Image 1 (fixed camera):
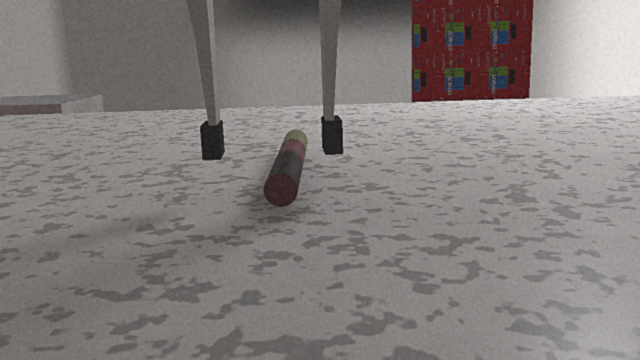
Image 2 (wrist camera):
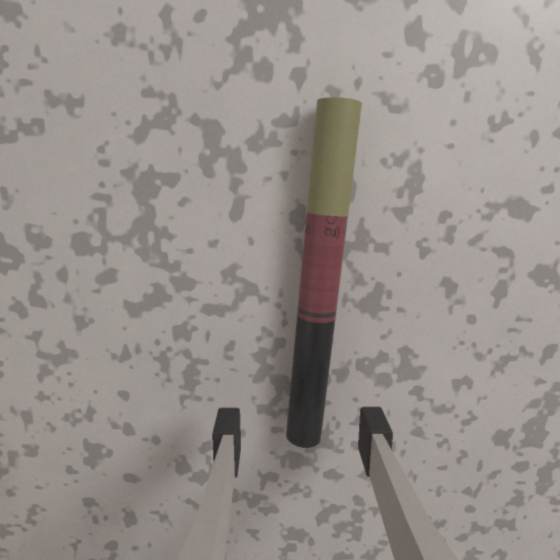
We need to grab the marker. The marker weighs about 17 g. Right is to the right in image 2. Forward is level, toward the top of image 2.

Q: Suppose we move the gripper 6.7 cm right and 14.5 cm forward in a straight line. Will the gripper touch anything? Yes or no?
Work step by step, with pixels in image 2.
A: Path of the gripper's tip: (299, 428) to (520, 26)
Height above the table: 2.3 cm to 2.3 cm
Nothing is in the way.
Answer: No
